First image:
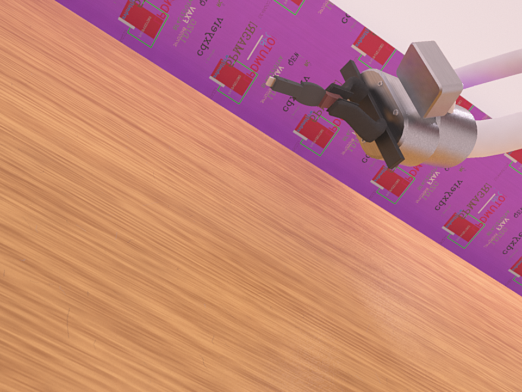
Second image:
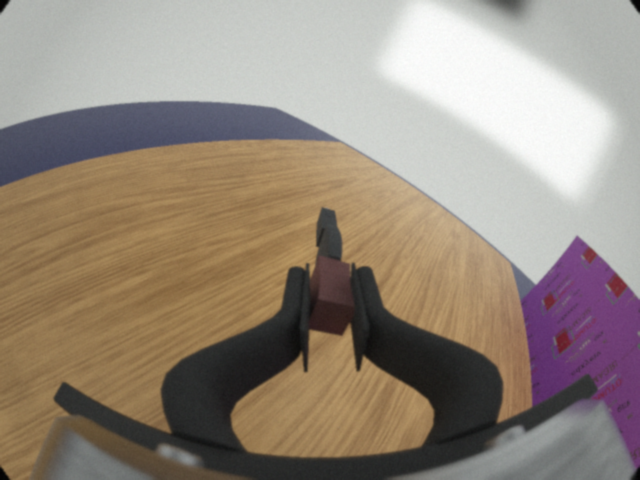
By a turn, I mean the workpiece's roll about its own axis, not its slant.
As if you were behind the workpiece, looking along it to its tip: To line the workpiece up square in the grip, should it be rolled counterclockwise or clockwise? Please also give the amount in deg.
counterclockwise, 17.0°
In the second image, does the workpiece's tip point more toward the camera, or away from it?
away
